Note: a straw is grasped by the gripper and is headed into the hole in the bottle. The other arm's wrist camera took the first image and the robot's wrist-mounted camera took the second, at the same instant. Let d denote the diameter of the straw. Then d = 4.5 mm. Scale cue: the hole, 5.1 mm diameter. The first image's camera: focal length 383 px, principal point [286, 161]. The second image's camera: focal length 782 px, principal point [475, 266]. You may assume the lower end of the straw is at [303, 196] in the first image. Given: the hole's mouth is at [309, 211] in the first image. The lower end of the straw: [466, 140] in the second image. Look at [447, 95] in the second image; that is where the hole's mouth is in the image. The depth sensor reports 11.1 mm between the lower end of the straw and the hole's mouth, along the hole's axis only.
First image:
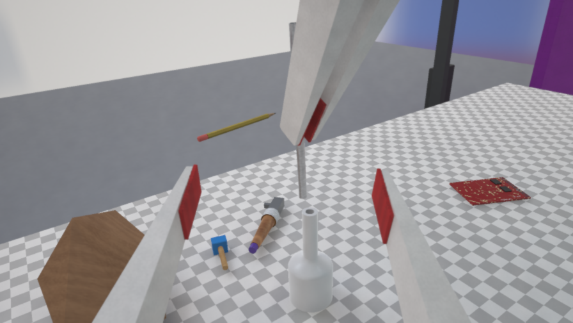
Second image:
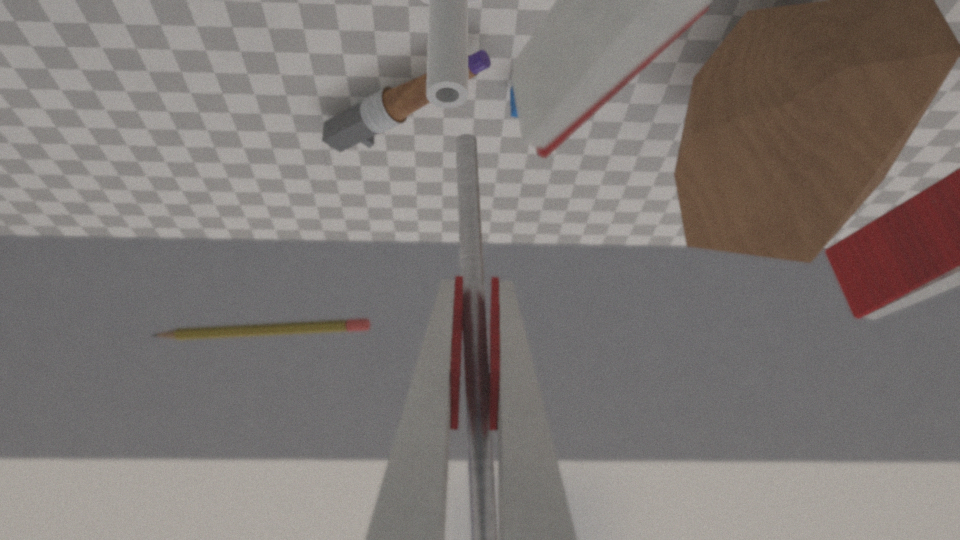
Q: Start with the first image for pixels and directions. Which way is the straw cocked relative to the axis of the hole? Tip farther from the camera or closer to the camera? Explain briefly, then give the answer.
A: If it were straight, the straw would be seen about 59° from end-on
It's seen about 57° from end-on
Its rear end leans 59 - 57 = 2° closer to the camera, so its tip points farther from the camera
Answer: farther

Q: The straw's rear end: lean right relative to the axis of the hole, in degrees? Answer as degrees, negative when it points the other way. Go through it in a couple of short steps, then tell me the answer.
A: Tip at [303, 196]
50 mm back along its center line: [298, 111]
If it were straight, that would be at [301, 110]
The difference has a component of 2.8 px left
At about 2.02 px/mm, that's 2.8 / 2.02 = 1.4 mm
Its rear end leans asin(1.4 / 50) = 2° that way, so its tip points right
Answer: -2

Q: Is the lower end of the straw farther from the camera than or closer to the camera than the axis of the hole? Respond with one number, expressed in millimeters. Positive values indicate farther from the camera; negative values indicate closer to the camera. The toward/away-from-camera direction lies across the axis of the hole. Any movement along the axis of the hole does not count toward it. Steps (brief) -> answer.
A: The first image: tip at [303, 196], hole at [309, 211]
The second image: tip at [466, 140], hole at [447, 95]
Let g be the gap along the axis, d the offset away from the first image's camera, and s the offset to the right in the first image
s ≈ -3.7 mm
In the first image it looks 8.2 mm out along the axis: 0.83 g + 0.55 d + 0.01 s = 8.2
In the second image it looks 4.1 mm across the axis (right is positive): -0.6 d - 0.8 s = 4.1
Solving: g = 11.2 mm, d = -1.9 mm
Answer: -1.9

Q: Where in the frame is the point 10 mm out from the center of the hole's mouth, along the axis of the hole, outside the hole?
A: [309, 196]

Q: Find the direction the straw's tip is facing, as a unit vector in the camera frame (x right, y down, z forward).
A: [0.06, 0.89, 0.46]

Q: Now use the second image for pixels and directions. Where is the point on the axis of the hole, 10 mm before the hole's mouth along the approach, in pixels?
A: [446, 133]

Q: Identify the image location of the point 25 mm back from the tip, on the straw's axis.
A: [470, 245]

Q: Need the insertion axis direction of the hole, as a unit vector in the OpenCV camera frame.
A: [-0.01, -0.90, 0.44]

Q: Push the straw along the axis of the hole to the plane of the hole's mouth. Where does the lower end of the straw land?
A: [466, 97]

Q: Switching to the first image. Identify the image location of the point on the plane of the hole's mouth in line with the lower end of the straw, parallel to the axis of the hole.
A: [303, 213]

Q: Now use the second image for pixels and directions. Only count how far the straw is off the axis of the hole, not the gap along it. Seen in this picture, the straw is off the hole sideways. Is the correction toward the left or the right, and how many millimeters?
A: Toward the left, 4.1 mm

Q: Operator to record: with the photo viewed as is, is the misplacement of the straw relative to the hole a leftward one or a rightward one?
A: Rightward

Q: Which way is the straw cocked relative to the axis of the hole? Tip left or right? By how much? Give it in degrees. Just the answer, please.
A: 2° left

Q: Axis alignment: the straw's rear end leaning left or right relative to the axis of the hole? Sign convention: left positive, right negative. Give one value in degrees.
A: -2
